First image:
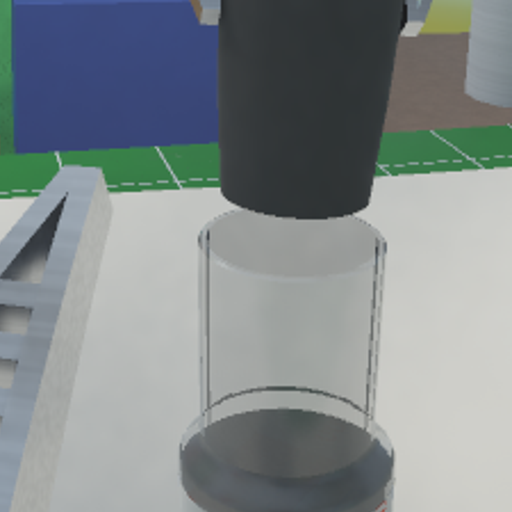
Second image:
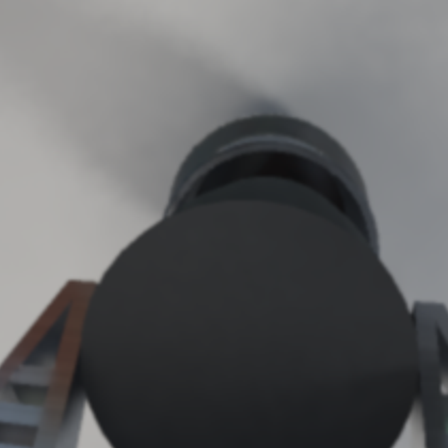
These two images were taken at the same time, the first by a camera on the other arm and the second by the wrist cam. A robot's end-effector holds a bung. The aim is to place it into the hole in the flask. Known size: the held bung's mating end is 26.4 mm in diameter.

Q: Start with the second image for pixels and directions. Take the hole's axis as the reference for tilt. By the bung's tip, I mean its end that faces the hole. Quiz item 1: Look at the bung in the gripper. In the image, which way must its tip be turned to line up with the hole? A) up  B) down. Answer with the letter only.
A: B

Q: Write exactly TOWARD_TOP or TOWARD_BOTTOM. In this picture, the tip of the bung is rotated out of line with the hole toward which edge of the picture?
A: TOWARD_TOP

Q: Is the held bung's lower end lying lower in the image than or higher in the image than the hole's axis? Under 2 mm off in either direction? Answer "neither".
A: neither

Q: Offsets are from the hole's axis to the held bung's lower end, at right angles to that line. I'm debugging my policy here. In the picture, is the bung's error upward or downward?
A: Downward

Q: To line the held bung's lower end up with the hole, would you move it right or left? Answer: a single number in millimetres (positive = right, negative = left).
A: 0

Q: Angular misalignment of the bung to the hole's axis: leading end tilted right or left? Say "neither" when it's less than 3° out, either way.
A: neither
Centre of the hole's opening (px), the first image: [292, 238]
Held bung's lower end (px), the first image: [295, 193]
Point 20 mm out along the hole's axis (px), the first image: [298, 116]
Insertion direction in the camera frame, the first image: [-0.09, 0.96, 0.26]
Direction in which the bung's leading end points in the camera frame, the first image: [-0.11, 0.97, 0.20]
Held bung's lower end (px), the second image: [265, 271]
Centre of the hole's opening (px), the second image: [268, 253]
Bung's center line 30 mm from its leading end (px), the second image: [250, 353]
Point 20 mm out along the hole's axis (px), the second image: [268, 285]
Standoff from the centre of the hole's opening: 7 mm
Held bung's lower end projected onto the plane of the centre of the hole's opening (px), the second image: [265, 260]
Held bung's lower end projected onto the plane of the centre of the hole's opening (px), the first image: [293, 236]
